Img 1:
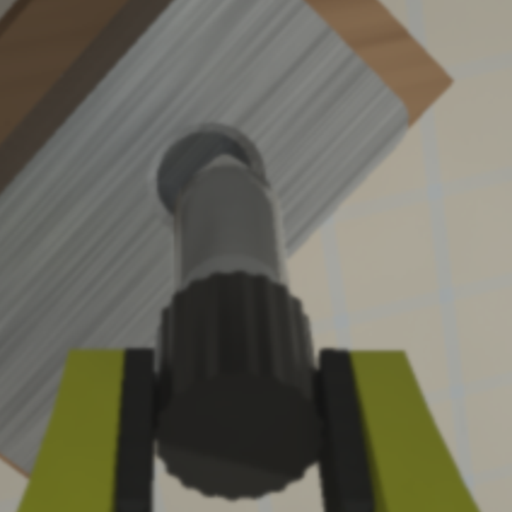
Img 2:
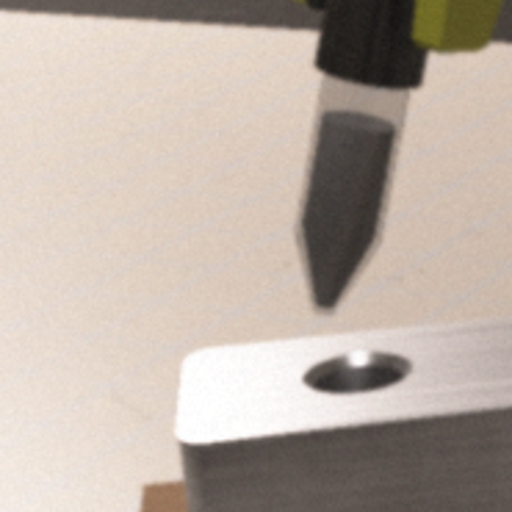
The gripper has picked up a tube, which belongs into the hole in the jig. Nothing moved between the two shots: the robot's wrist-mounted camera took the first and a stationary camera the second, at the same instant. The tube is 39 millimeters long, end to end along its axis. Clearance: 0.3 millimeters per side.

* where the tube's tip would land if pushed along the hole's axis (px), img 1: (208, 145)
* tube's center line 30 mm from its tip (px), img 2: (373, 46)
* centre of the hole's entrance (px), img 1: (206, 182)
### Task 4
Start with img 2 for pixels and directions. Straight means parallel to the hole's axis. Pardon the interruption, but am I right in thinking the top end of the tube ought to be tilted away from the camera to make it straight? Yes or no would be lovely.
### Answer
No
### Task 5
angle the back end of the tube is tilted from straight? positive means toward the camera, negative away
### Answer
-3°
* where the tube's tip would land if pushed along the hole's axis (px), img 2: (331, 384)
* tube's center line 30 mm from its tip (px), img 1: (234, 359)
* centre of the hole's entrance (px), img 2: (357, 372)
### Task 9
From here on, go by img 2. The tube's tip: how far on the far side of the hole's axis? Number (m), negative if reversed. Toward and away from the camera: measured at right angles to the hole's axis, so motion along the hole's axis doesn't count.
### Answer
-0.0025
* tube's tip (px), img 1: (224, 165)
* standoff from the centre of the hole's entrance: 0.0084 m
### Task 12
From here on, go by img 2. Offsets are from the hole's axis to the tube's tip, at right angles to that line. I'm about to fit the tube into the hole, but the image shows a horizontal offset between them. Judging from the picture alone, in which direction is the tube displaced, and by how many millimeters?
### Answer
Left, 2.9 mm.
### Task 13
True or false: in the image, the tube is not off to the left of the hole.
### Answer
False
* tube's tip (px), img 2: (323, 312)
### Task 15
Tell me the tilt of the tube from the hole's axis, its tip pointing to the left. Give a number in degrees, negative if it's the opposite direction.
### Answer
17
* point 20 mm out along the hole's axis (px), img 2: (337, 201)
